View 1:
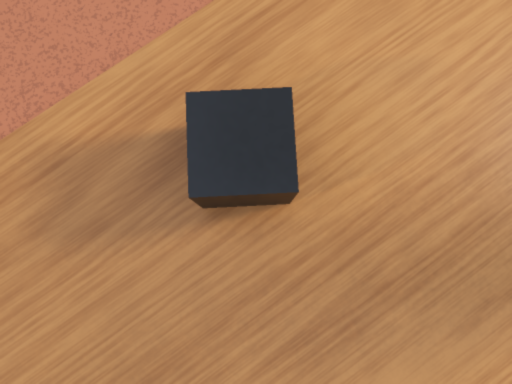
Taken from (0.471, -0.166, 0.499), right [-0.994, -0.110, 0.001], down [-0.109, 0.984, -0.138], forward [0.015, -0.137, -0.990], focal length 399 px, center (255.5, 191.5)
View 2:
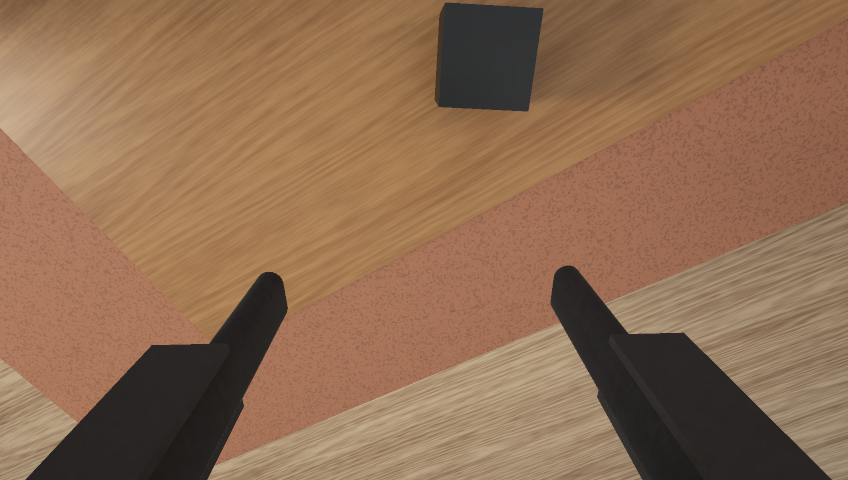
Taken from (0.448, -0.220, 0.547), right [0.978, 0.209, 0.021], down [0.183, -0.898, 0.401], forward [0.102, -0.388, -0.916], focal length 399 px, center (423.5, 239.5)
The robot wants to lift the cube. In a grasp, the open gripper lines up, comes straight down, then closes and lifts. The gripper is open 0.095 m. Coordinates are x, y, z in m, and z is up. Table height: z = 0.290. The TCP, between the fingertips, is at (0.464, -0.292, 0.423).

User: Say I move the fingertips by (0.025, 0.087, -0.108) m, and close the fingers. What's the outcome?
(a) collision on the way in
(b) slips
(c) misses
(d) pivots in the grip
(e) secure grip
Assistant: e

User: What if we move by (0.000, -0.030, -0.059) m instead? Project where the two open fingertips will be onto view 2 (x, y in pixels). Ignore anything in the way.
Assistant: (315, 283) and (497, 279)

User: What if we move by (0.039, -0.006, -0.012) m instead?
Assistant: (393, 307) and (628, 302)

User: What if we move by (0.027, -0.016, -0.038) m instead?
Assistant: (367, 289) and (569, 285)

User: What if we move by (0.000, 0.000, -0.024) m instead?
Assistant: (303, 263) and (533, 258)

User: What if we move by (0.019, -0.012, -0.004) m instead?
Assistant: (338, 323) and (585, 318)

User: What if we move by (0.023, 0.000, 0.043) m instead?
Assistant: (326, 395) and (684, 385)

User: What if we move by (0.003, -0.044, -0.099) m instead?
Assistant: (332, 271) and (483, 268)

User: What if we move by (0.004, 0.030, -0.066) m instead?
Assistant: (339, 169) and (536, 166)
